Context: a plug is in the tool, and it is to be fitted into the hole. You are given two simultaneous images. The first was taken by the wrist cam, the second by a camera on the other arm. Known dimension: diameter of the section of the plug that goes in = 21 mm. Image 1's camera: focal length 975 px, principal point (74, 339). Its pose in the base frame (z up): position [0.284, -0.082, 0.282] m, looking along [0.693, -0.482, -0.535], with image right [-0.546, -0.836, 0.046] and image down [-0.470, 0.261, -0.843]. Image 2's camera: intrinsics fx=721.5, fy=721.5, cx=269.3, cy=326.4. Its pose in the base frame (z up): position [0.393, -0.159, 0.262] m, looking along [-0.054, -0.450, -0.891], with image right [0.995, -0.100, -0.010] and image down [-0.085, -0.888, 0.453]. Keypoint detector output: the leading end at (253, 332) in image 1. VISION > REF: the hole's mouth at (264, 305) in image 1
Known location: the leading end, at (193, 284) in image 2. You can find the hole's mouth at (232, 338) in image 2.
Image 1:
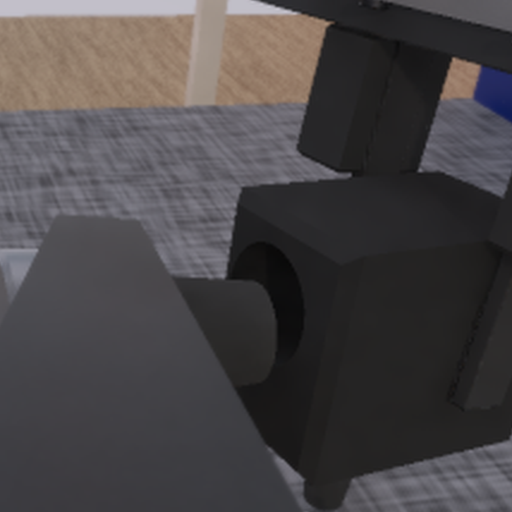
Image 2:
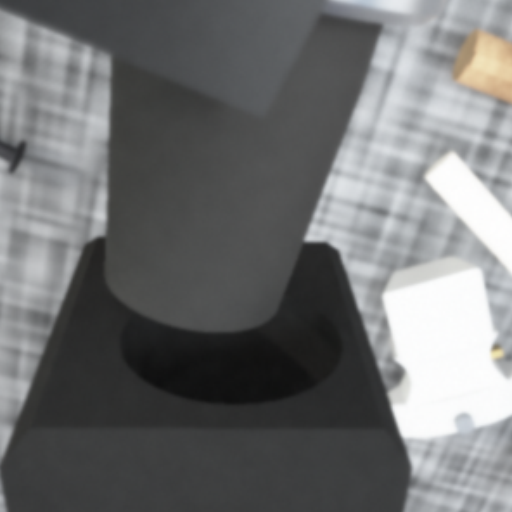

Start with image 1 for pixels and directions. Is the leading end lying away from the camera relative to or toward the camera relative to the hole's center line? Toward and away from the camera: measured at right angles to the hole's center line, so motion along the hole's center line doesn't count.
toward
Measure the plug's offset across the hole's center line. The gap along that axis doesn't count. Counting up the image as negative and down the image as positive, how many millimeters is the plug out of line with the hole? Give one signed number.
+4 mm
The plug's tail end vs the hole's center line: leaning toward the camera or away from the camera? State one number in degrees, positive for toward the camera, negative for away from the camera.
-8.5
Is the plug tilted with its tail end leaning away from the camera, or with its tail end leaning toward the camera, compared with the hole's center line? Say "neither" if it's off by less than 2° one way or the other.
away
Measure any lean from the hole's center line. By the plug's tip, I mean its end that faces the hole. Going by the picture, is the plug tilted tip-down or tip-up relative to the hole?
tip-down
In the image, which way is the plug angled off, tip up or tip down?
Tip down
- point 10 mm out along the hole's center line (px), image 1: (215, 311)
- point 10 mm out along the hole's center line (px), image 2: (235, 244)
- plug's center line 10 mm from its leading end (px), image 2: (213, 189)
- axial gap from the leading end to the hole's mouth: 0.004 m
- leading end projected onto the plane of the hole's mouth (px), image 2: (193, 323)
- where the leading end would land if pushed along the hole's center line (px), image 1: (274, 329)
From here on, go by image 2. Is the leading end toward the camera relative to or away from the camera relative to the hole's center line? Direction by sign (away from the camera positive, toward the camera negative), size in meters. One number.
+0.003
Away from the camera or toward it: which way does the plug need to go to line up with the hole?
toward
